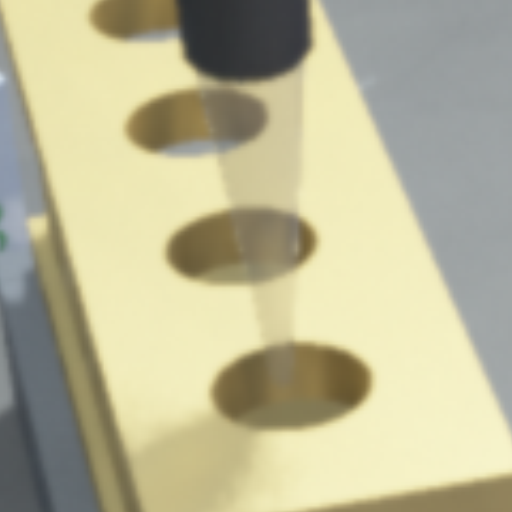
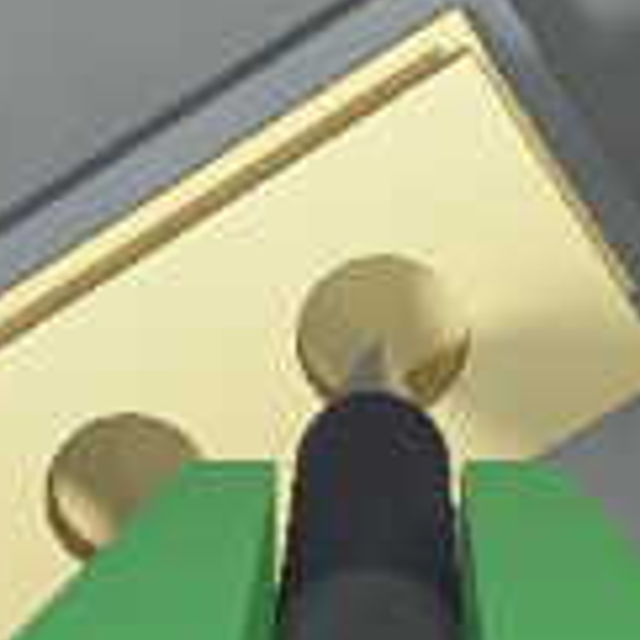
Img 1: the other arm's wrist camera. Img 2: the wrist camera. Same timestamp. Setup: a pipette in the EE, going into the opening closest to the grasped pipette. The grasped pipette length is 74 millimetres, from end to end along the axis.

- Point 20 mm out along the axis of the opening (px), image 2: [382, 400]
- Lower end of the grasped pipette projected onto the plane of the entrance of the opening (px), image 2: [375, 351]

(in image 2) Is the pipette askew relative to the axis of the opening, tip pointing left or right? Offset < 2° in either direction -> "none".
none

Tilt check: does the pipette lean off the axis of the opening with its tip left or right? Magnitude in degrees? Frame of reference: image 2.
0°
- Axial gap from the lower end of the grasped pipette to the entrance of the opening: 0 mm
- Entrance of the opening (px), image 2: [381, 338]
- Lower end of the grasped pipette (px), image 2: [375, 351]
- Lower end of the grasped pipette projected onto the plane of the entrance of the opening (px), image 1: [282, 381]

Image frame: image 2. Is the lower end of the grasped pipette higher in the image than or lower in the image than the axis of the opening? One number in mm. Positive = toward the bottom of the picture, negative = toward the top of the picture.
+1

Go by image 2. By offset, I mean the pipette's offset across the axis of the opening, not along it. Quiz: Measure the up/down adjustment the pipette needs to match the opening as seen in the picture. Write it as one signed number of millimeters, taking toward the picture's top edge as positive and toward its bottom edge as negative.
+1 mm
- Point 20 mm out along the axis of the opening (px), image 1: [271, 194]
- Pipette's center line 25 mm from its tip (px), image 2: [373, 433]
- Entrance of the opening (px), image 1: [291, 385]
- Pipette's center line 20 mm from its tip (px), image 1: [262, 187]
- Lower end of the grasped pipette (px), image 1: [282, 379]
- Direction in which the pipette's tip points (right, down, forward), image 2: [0.00, -0.16, 0.99]
